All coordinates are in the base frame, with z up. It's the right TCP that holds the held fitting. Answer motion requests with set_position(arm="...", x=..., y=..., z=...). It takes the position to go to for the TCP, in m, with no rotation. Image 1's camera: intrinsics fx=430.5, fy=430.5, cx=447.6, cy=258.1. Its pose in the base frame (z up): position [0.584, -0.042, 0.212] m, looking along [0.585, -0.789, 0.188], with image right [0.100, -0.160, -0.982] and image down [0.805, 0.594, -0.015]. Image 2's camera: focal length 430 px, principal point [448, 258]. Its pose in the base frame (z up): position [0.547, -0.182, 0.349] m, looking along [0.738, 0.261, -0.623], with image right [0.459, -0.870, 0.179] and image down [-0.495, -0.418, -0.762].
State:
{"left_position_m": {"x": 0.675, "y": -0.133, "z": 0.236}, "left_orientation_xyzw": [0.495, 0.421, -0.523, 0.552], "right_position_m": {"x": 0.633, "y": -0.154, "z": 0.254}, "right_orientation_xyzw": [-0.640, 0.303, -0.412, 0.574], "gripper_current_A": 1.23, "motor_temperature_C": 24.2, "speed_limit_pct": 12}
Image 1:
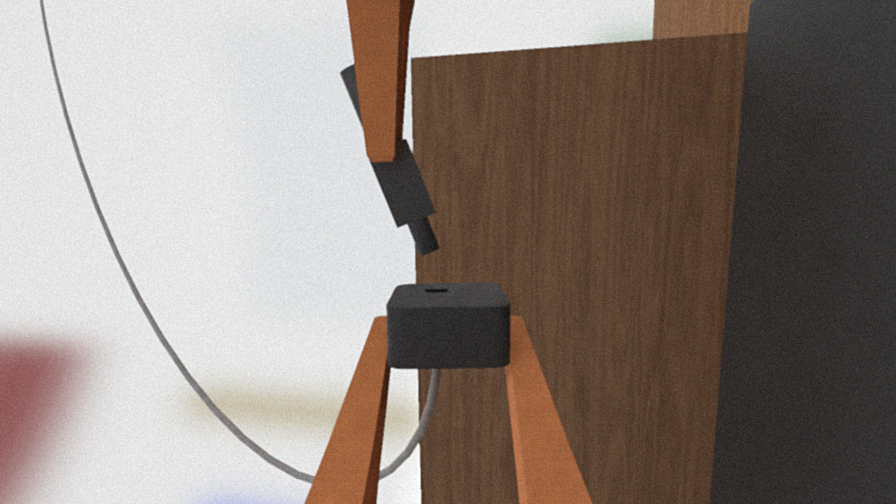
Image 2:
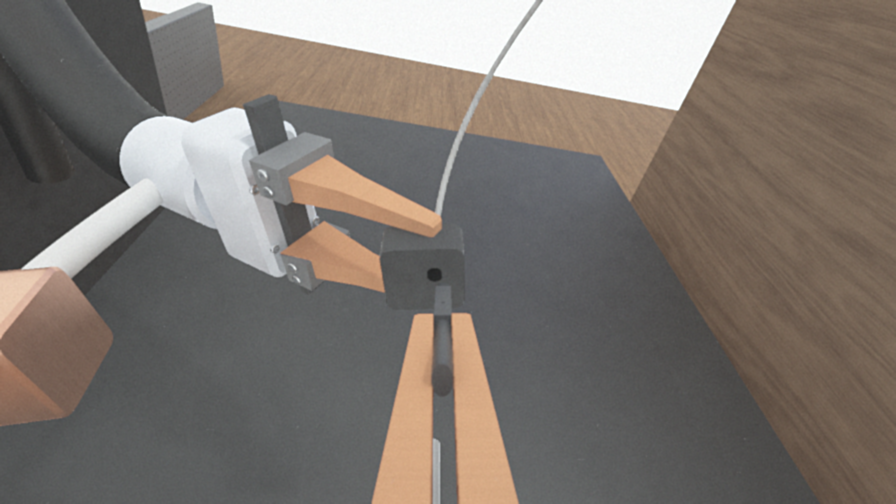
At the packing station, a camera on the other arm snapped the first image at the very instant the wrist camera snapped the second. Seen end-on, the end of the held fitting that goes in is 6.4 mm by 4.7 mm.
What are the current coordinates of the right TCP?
{"x": 0.633, "y": -0.154, "z": 0.254}
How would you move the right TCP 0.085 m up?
set_position(arm="right", x=0.633, y=-0.154, z=0.339)
